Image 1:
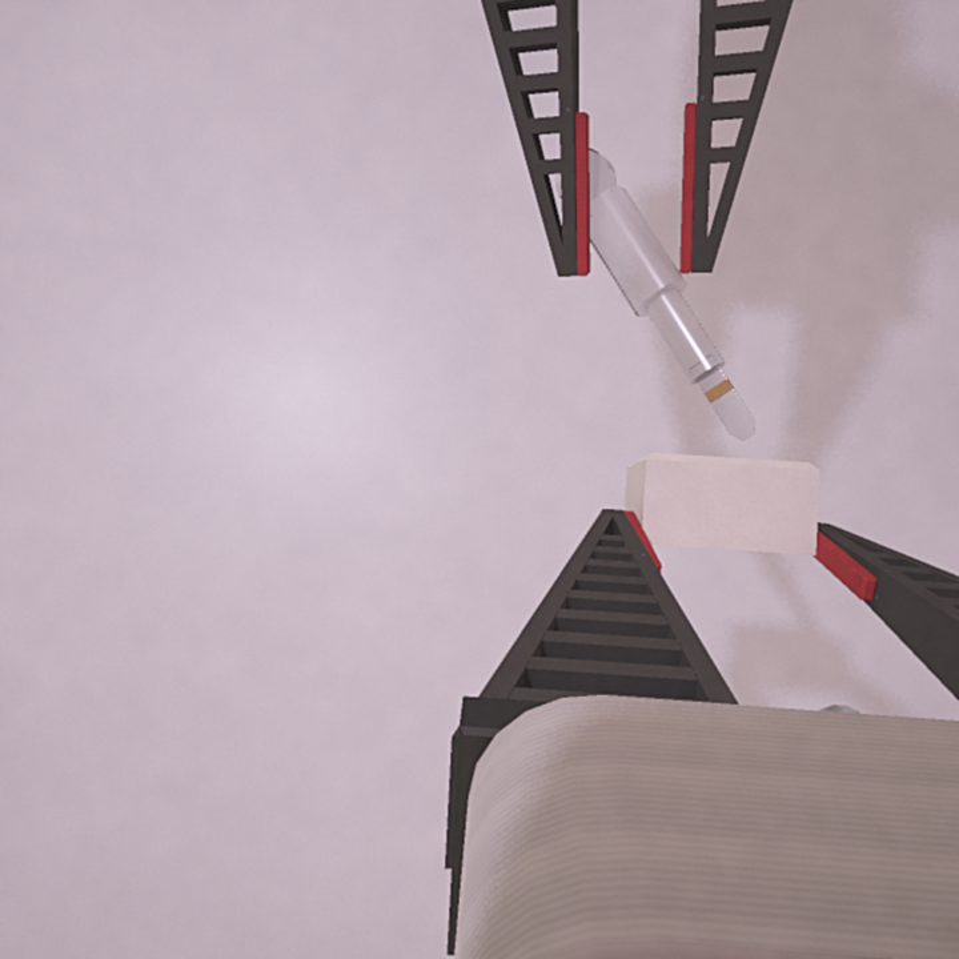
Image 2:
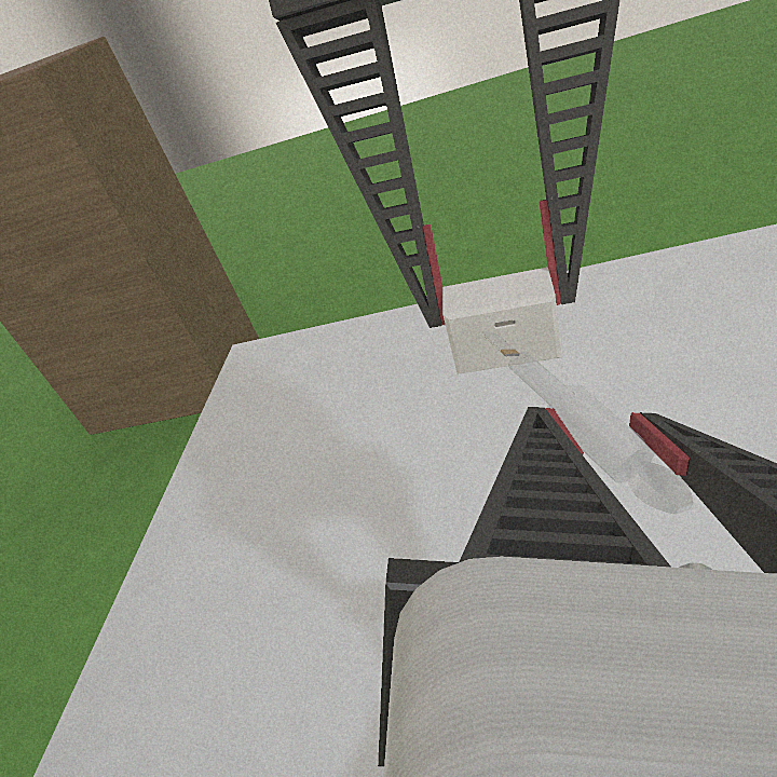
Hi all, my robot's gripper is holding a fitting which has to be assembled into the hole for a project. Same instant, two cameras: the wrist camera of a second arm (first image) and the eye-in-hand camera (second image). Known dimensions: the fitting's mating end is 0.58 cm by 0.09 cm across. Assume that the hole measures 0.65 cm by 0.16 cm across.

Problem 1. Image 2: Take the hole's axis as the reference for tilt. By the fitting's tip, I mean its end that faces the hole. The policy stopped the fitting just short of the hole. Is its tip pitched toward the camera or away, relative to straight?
Its tip is pitched toward the camera.
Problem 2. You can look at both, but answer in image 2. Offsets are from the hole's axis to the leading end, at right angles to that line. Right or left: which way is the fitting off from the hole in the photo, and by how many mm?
Left, 5.8 mm
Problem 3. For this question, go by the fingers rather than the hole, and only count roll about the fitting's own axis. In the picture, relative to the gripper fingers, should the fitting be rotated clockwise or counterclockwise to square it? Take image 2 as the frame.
It should be rotated counterclockwise.
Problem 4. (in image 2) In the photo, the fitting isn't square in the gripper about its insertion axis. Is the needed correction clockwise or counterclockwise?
Counterclockwise
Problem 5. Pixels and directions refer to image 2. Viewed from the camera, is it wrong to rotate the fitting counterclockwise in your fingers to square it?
No
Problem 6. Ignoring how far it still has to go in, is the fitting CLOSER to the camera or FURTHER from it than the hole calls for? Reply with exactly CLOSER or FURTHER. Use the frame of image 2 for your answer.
CLOSER
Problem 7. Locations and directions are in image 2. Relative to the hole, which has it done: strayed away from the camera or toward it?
toward
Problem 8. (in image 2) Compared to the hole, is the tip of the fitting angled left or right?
Left.
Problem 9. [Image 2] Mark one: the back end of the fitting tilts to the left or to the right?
right
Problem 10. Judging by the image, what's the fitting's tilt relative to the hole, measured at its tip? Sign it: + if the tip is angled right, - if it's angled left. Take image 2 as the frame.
-32°
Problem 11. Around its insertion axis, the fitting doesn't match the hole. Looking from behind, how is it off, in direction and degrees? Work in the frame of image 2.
Clockwise by 33°
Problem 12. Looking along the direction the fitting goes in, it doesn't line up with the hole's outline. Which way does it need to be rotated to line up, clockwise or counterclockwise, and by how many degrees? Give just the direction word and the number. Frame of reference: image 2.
counterclockwise 33
